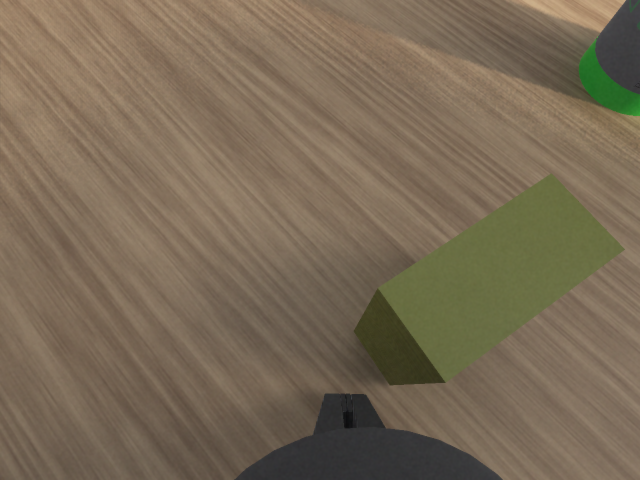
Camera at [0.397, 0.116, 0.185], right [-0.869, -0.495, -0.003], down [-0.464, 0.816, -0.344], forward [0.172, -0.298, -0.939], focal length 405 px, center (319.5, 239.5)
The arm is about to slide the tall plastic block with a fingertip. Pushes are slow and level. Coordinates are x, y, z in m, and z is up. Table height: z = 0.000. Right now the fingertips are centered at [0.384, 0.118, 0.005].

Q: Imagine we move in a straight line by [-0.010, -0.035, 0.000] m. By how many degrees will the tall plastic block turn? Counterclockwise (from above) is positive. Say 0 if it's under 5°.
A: 0
